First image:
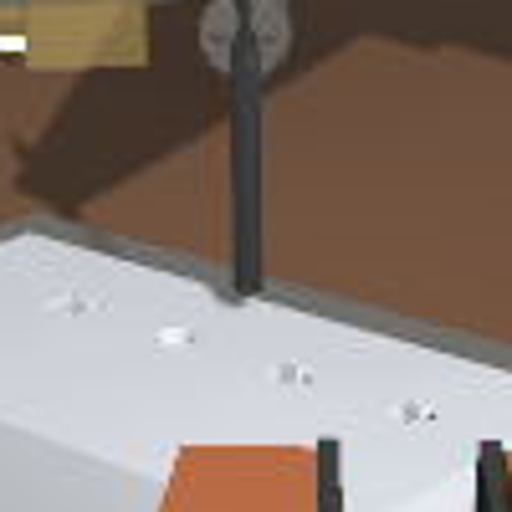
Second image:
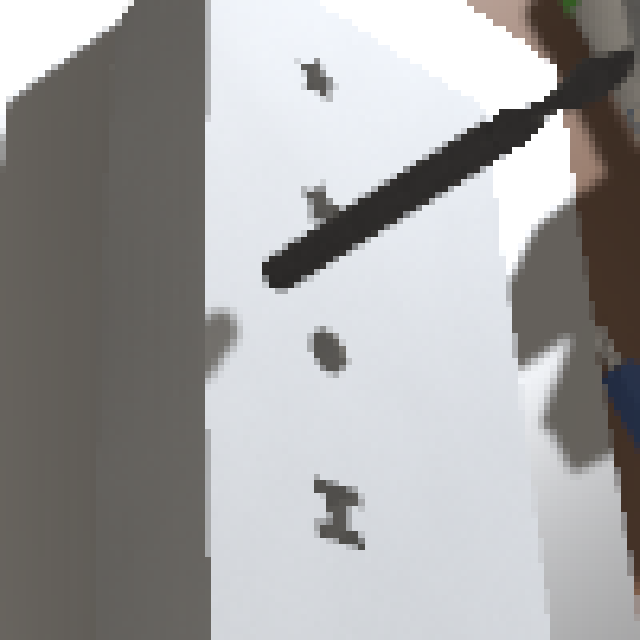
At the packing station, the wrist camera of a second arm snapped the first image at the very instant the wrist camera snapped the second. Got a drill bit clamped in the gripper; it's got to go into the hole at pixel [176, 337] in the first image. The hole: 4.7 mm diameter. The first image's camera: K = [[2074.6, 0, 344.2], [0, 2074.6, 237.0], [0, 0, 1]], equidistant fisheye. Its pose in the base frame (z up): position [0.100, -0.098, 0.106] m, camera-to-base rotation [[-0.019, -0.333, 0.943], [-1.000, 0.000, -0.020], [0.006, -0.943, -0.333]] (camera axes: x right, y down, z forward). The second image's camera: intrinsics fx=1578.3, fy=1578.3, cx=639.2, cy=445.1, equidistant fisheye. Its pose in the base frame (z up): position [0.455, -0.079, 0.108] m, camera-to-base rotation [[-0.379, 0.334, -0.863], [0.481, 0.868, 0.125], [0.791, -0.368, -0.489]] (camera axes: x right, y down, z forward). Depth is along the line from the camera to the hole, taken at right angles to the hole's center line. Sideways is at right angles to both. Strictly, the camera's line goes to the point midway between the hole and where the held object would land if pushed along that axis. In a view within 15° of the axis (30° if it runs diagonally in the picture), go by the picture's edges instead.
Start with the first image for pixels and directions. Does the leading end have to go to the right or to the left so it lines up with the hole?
left
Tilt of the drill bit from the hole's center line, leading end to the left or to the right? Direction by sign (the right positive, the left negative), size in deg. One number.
0
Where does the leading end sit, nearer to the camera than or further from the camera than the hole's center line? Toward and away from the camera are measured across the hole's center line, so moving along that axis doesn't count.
further
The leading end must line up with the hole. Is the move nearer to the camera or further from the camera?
nearer
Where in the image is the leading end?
(248, 290)
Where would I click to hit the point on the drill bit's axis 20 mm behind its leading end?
(245, 133)
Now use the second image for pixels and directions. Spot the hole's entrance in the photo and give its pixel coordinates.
(328, 351)
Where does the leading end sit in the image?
(273, 276)
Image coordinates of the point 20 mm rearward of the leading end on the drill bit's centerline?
(426, 180)
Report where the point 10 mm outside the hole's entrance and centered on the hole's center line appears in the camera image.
(400, 309)
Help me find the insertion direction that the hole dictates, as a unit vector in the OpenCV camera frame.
[-0.79, 0.37, 0.49]
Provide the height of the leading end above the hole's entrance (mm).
3.6
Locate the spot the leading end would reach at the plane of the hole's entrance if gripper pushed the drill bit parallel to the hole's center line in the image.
(249, 292)
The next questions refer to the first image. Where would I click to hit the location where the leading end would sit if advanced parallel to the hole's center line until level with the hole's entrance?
(248, 318)
